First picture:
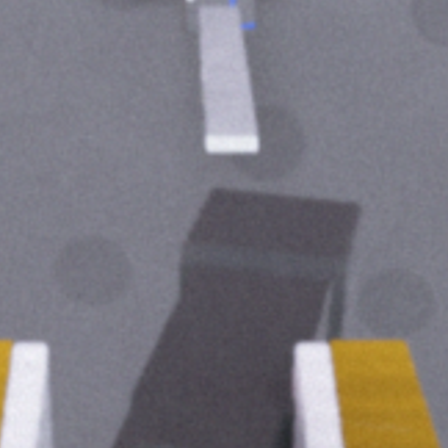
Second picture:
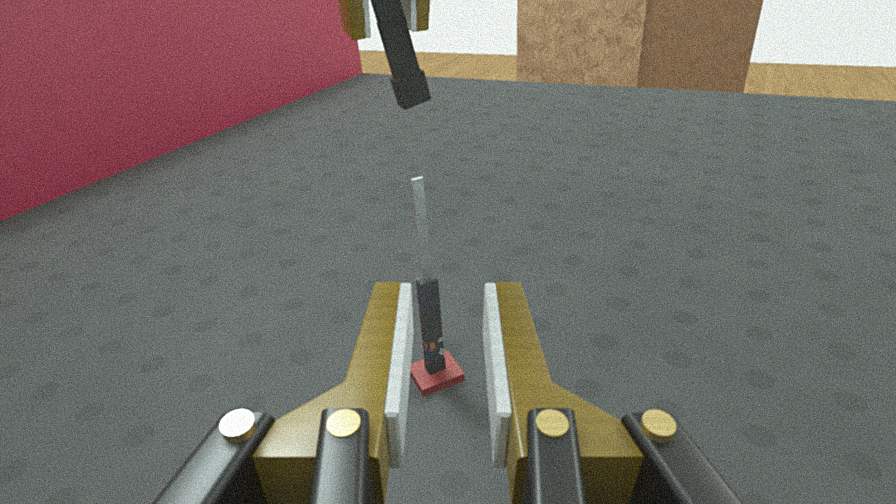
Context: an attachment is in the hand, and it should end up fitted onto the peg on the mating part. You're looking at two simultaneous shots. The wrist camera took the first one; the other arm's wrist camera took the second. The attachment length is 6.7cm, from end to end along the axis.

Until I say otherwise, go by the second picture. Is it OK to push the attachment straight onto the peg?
No. Tilt the attachment's back end 11° to the right and 5° away from the viewer, pivoting on its leading end. Roll it 2° anticlockwise, as seen from its back end. Shift the attachment 2.1 mm to the left and 3.3 mm toward the viewer. Then slide it straight on.

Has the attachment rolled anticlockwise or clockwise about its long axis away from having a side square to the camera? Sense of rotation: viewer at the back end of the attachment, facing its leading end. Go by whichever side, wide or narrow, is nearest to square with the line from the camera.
anticlockwise

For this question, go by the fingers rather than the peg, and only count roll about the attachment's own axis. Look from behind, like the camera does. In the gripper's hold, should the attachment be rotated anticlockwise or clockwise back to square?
It should be rotated anticlockwise by 2 degrees.

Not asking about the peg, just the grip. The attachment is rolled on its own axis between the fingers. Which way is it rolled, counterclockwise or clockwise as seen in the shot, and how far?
Clockwise, 2°
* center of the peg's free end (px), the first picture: (232, 143)
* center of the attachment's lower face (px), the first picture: (282, 244)
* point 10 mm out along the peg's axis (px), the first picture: (235, 175)
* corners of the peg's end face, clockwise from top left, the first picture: (206, 136), (257, 136), (257, 150), (206, 150)
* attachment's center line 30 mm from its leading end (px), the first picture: (221, 410)
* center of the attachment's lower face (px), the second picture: (414, 102)
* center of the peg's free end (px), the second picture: (417, 178)
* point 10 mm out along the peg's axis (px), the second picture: (415, 157)
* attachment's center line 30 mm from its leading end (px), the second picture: (394, 31)
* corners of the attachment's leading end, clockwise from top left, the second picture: (397, 105), (424, 94), (432, 99), (404, 110)
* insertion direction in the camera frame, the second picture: [0.06, 0.86, 0.51]
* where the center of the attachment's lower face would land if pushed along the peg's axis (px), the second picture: (421, 175)
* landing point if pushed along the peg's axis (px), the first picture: (262, 122)
